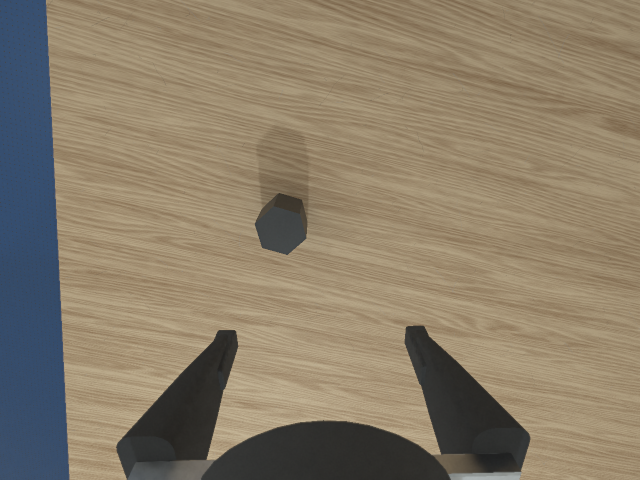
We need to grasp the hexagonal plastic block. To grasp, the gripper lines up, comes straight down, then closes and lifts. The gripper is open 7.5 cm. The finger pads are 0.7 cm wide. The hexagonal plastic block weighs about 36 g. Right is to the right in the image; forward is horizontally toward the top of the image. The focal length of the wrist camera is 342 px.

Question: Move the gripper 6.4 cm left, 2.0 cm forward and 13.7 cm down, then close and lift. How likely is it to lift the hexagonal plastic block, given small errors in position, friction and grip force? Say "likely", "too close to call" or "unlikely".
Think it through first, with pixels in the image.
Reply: Open fingertips: [191, 207] and [285, 205]
Their height above the table: 1.6 cm
Way in: a finger hits the hexagonal plastic block at [293, 219].
Answer: unlikely

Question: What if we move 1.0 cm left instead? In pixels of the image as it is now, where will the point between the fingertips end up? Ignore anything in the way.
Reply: [298, 336]

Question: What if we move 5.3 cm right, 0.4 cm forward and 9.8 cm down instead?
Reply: [394, 242]

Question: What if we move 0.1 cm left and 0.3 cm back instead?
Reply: [320, 342]

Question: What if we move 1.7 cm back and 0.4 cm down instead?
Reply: [321, 360]
